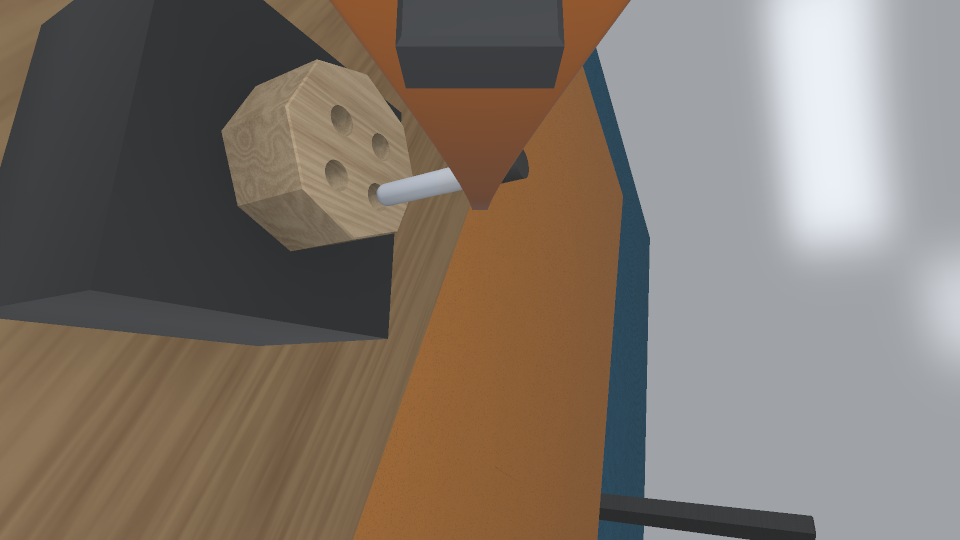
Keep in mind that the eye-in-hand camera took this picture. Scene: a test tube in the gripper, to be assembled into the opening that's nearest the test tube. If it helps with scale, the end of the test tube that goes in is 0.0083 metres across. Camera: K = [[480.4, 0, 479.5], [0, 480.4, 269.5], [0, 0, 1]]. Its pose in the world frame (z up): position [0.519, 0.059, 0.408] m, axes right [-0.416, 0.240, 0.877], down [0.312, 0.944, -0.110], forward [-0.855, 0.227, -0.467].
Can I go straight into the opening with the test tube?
Yes. It's lined up and straight, so slide it straight in.

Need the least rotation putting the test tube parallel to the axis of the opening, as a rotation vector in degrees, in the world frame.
[0, 0, 0]

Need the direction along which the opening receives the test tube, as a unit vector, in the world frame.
[0.00, 0.00, -1.00]

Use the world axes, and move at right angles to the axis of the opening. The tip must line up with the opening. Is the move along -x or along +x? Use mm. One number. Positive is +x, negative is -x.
0.8

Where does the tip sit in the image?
(379, 196)

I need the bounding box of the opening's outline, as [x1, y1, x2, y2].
[367, 183, 386, 211]

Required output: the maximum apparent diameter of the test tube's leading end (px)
10 px

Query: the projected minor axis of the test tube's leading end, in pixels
6 px

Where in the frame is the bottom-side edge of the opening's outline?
(381, 211)

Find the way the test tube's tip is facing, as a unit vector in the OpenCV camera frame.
[-0.88, 0.11, 0.47]

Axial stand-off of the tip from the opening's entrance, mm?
0.2 mm

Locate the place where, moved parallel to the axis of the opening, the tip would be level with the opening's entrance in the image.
(378, 196)
